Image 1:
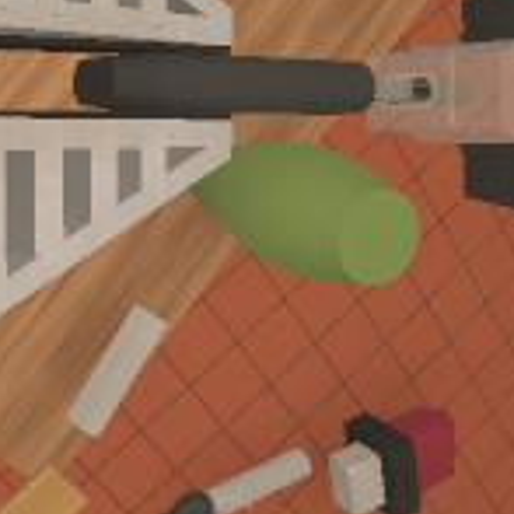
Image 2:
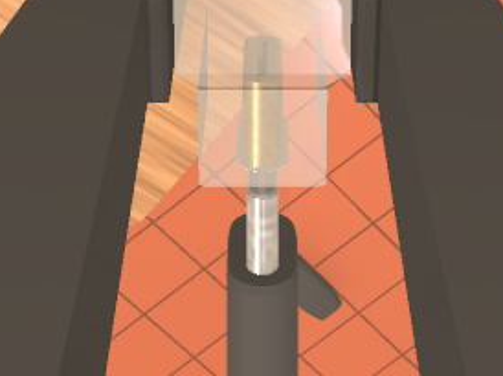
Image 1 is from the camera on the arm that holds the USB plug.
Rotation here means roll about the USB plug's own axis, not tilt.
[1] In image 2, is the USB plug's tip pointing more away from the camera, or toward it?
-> toward

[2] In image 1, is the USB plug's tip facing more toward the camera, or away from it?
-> away
